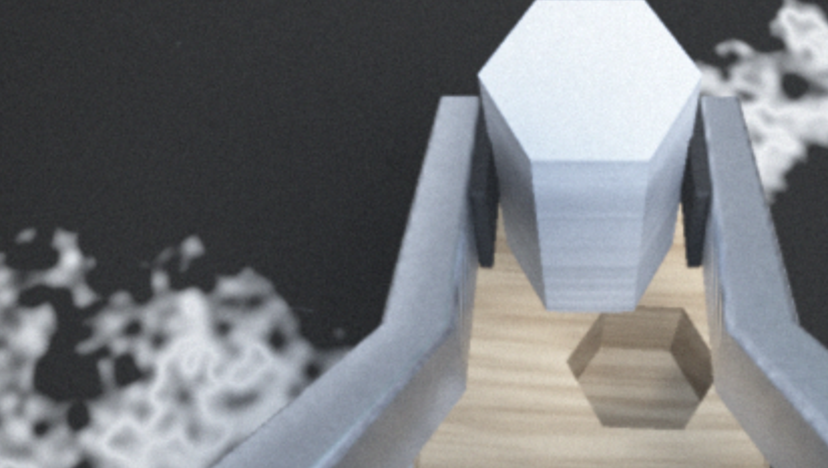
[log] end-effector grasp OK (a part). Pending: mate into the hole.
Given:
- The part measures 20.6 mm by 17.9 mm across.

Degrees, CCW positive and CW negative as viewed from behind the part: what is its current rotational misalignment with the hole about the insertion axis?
3°

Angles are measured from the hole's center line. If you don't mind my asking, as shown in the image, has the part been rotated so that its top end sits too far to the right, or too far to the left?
Its top end sits 2° too far to the left.

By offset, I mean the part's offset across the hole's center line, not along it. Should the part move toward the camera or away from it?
toward

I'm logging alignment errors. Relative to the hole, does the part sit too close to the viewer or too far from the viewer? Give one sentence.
It sits too far from the viewer.

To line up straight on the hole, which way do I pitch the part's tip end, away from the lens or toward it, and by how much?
Toward the lens, 5°

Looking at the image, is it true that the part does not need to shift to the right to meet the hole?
No

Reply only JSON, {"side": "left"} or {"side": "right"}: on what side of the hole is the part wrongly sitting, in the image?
{"side": "left"}

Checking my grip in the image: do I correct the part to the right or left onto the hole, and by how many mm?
Right, 10 mm
